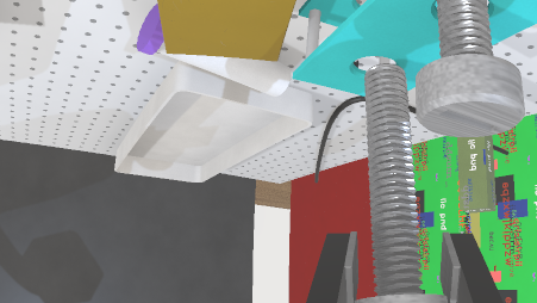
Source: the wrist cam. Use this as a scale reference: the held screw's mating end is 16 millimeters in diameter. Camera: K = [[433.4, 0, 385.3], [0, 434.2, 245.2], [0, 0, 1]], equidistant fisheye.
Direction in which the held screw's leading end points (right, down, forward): [-0.05, -0.97, 0.24]
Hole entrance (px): (374, 68)
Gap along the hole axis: 5 mm
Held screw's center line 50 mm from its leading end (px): (393, 197)
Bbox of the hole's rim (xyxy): [352, 57, 396, 78]
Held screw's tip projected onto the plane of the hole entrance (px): (385, 64)
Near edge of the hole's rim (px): (374, 57)
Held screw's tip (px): (385, 74)
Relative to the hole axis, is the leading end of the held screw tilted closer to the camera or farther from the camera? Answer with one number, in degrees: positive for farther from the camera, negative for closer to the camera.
9
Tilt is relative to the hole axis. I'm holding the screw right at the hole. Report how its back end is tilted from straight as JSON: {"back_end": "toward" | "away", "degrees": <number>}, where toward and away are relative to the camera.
{"back_end": "toward", "degrees": 9}
